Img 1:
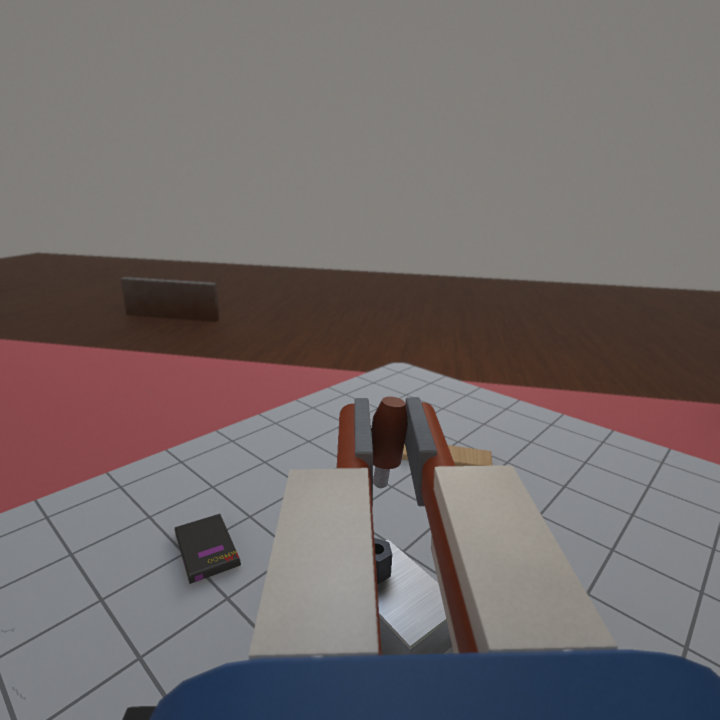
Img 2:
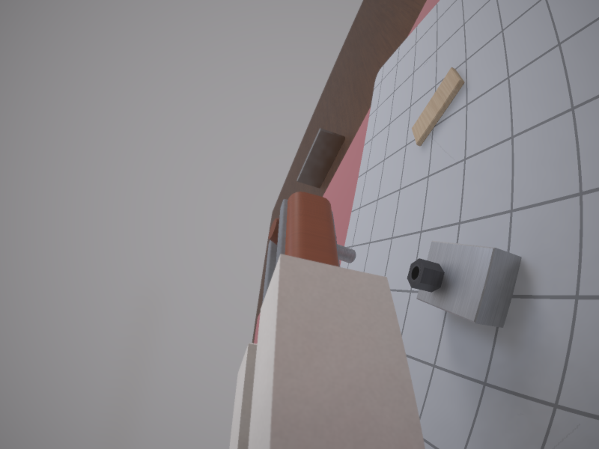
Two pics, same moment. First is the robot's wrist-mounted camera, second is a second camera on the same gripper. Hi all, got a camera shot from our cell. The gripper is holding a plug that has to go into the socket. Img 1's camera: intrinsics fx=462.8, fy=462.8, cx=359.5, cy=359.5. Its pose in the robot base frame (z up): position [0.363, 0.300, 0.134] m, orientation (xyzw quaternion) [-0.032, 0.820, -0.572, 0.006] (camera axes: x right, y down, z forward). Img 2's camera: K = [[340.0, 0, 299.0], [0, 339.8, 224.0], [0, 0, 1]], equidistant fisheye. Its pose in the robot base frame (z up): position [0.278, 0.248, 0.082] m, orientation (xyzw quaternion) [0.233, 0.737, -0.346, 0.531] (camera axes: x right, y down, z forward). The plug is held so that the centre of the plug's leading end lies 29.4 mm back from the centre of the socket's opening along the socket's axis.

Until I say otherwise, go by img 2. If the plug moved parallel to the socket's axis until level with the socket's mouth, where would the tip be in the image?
(415, 273)
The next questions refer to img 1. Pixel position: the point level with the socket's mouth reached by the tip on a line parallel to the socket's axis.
(376, 549)
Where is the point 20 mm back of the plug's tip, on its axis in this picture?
(387, 437)
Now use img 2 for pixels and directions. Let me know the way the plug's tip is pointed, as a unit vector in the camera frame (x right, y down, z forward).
[0.91, 0.33, 0.25]
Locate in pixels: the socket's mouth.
(415, 273)
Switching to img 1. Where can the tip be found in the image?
(379, 485)
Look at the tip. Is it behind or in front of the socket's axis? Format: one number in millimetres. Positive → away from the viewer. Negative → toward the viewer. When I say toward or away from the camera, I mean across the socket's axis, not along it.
0
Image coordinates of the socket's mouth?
(376, 549)
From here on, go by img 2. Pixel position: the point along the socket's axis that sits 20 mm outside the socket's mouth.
(374, 262)
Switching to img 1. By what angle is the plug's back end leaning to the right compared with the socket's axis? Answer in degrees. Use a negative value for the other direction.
5
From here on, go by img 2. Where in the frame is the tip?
(353, 257)
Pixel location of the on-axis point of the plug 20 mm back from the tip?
(307, 240)
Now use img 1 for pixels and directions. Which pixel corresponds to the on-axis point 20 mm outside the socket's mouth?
(378, 506)
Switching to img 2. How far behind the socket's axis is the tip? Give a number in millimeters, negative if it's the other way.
0
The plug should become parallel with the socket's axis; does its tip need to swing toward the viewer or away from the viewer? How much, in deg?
4° toward
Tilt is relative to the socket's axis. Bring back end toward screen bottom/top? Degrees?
Toward screen bottom, 4°
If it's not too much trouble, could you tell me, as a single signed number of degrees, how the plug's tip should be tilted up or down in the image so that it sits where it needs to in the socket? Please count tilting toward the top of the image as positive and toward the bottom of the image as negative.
+4°
